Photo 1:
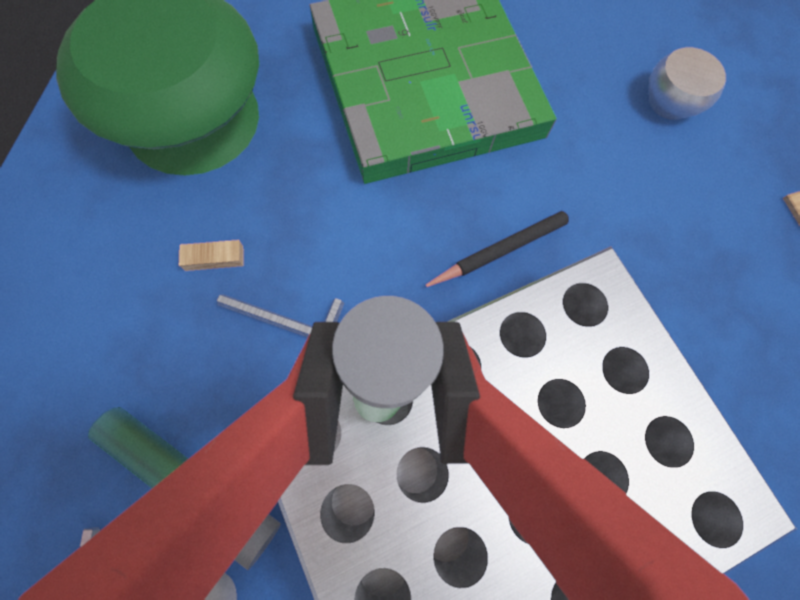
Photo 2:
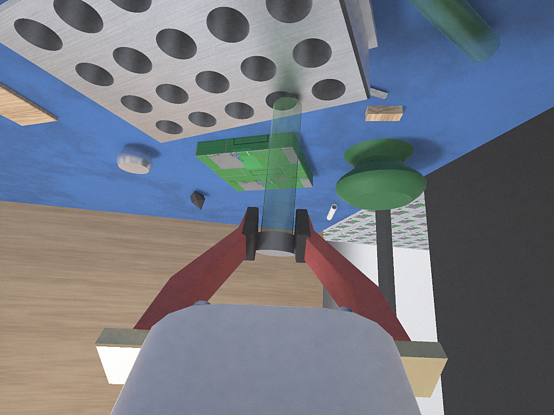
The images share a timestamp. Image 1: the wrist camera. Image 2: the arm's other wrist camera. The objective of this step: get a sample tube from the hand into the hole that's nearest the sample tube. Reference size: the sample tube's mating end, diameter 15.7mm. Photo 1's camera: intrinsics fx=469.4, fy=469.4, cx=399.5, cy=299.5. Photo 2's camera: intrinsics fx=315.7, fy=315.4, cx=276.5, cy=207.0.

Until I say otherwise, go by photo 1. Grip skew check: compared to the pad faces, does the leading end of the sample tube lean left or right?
Left
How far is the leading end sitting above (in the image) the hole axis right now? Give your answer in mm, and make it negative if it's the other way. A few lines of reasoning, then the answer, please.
Leading end at [377, 398], hole at [388, 399]
Gap along the axis ≈ 2.0 mm
Pushed straight in, it lands at [377, 399]
Its miss has a component of 0.1 px up in the image
Scale that way ≈ 2.98 px/mm
Offset = 0.1 / 2.98 = 0.0 mm
So: 0.0
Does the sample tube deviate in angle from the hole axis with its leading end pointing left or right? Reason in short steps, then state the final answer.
Leading end at [377, 398]
50 mm back along its center line: [382, 376]
If it were straight, that would be at [374, 376]
The difference has a component of 7.6 px right
At about 4.25 px/mm, that's 7.6 / 4.25 = 1.8 mm
Its tail end leans asin(1.8 / 50) = 2° that way, so its leading end points left
So: Left
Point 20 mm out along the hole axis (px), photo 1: [388, 392]
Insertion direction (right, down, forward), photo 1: [-0.03, 0.30, 0.95]
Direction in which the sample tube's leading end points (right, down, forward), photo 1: [-0.07, 0.30, 0.95]
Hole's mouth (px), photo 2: [281, 101]
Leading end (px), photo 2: [287, 104]
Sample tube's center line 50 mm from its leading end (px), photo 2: [280, 189]
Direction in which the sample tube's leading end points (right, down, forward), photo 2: [0.08, -0.95, 0.29]
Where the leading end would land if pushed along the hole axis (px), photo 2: [288, 101]
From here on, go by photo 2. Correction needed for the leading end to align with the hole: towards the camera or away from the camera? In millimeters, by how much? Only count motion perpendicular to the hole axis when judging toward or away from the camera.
Towards, 0.1 mm
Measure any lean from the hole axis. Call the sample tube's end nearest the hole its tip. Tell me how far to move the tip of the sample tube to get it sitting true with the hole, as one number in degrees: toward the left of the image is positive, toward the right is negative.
2°
